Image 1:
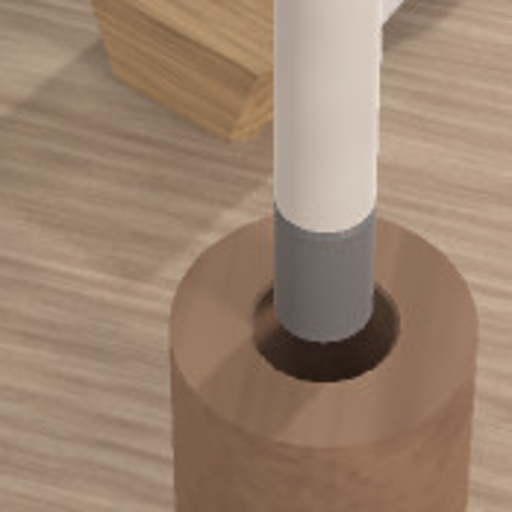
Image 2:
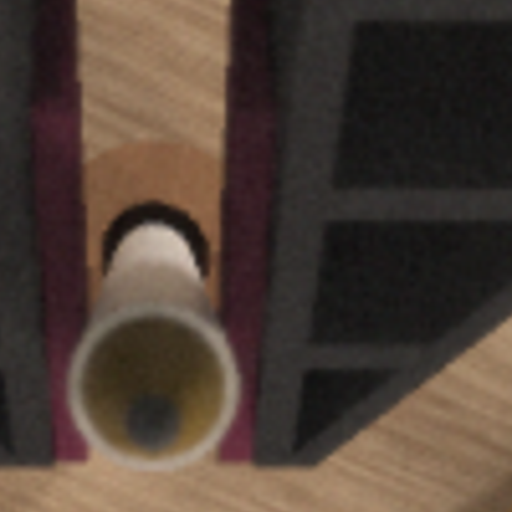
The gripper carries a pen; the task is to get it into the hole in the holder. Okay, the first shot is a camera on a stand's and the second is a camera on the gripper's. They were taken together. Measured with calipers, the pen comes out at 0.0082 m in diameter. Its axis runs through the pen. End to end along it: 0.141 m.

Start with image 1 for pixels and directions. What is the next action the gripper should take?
It's lined up and straight, so guide it straight in.
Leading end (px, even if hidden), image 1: x=323, y=312
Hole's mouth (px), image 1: x=323, y=323
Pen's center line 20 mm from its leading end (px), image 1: x=325, y=142
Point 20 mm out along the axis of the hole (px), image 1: x=326, y=155
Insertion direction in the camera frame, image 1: [0.00, 0.78, 0.63]
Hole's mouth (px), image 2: x=153, y=258
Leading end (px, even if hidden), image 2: x=153, y=259
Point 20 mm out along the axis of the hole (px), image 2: x=154, y=268
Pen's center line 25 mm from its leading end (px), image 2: x=153, y=272
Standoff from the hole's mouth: 1 mm
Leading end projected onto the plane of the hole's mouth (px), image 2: x=153, y=258
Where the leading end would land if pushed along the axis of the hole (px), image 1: x=323, y=323
